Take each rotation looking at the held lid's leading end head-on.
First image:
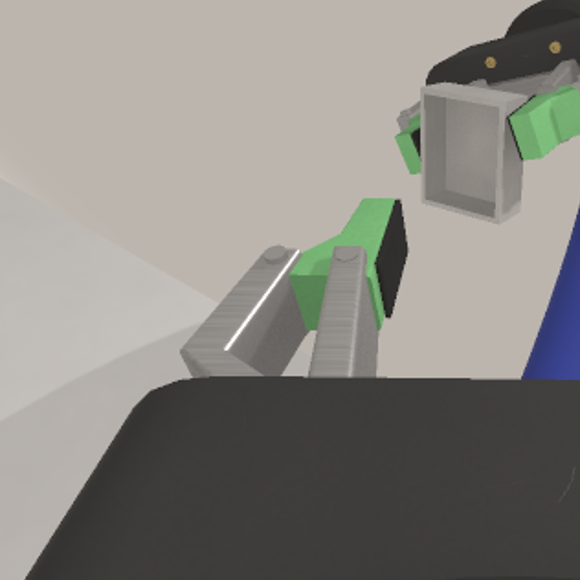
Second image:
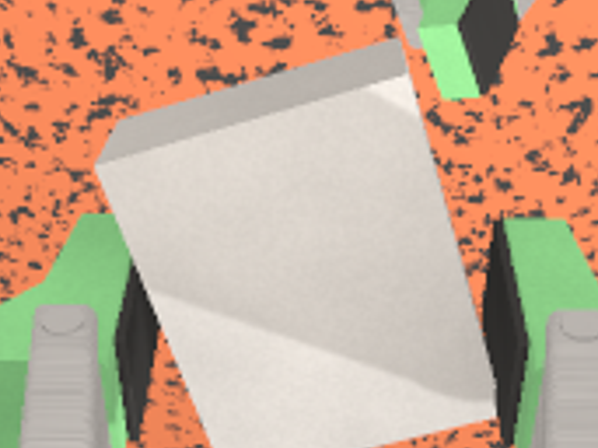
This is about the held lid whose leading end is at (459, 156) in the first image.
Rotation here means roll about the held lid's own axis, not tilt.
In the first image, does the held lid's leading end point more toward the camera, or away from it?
Toward

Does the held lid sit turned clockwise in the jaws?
Yes
